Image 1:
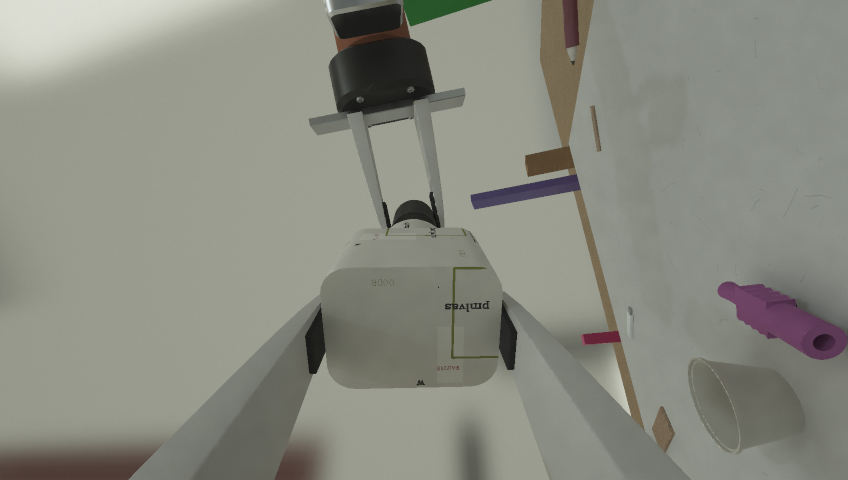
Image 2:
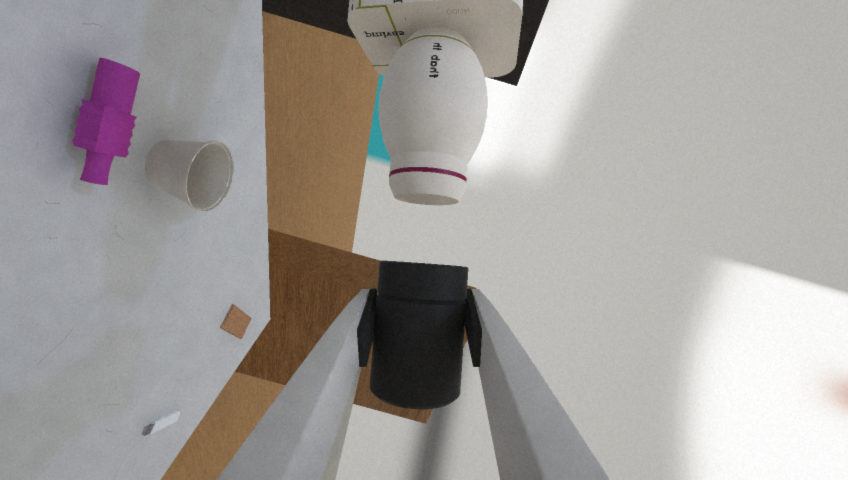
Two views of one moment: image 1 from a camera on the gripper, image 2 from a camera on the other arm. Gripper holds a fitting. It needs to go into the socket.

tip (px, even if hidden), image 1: (413, 239)
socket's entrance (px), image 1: (413, 235)
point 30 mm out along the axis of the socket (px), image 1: (413, 249)
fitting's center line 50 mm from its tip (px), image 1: (413, 271)
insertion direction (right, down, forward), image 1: [-0.03, -0.29, 0.96]
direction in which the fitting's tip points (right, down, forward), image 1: [-0.03, -0.29, 0.96]
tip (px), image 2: (426, 199)
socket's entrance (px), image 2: (424, 263)
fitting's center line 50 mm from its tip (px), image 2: (436, 60)
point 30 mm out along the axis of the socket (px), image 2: (430, 179)
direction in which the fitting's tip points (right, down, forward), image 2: [-0.07, 1.00, -0.06]
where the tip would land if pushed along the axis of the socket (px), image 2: (421, 263)
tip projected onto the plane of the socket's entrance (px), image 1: (414, 229)
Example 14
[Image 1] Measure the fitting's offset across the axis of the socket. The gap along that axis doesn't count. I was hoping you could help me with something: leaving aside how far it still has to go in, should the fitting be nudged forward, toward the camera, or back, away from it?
back
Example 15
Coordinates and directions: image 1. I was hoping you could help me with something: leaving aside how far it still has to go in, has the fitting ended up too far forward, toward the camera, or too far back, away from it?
forward
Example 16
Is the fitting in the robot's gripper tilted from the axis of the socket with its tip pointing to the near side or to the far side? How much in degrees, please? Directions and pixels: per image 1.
0°
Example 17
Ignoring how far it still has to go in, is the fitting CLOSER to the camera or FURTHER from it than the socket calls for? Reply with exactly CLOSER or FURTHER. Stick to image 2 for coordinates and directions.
CLOSER
